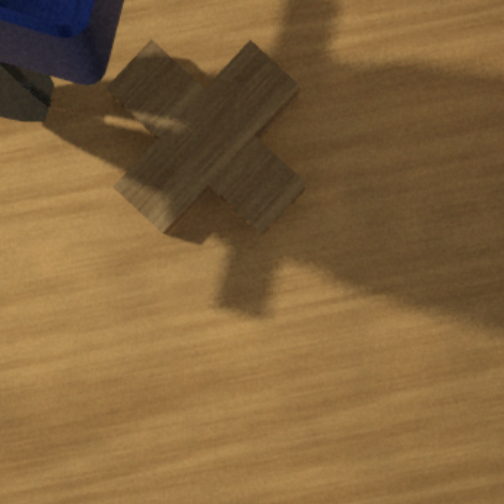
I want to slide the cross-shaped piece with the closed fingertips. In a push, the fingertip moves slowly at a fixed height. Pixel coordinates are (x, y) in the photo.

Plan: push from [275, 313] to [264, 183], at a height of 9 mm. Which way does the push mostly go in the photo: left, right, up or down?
up

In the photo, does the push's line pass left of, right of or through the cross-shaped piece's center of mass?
Right of it

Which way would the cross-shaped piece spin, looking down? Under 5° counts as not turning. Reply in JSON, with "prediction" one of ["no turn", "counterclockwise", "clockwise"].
{"prediction": "counterclockwise"}
